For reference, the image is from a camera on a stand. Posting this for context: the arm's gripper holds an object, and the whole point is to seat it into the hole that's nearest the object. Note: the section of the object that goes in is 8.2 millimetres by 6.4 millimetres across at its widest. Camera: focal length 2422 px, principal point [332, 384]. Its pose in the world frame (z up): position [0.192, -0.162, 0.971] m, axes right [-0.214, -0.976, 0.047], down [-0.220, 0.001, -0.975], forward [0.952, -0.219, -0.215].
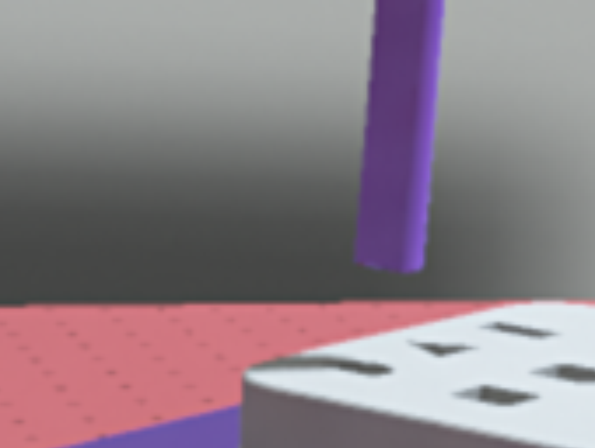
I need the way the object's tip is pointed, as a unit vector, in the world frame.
[0.03, 0.02, -1.00]
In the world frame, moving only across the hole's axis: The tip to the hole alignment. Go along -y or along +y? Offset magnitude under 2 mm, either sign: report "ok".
+y
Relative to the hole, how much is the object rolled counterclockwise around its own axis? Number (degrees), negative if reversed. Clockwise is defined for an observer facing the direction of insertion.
0
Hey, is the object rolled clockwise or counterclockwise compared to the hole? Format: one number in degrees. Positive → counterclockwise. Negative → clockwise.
0
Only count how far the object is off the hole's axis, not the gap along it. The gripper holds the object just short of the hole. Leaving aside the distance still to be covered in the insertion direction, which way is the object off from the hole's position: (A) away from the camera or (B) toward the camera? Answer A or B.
A
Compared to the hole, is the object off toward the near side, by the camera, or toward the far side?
Toward the far side, 5 mm.
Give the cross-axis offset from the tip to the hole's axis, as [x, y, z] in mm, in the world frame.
[-4.3, 4.0, 0.0]
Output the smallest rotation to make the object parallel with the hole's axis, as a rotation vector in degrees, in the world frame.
[-1, 2, 0]
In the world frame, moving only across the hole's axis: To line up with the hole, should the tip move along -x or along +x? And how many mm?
-x, 4 mm
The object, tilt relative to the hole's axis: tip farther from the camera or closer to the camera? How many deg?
Farther, 2°
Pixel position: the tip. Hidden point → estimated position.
[388, 266]
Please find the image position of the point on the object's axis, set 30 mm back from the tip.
[408, 14]
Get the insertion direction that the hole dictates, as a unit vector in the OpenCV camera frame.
[-0.05, 0.98, 0.21]
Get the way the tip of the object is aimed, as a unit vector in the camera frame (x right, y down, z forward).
[-0.07, 0.97, 0.24]
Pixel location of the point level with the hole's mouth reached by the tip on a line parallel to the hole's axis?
[383, 360]
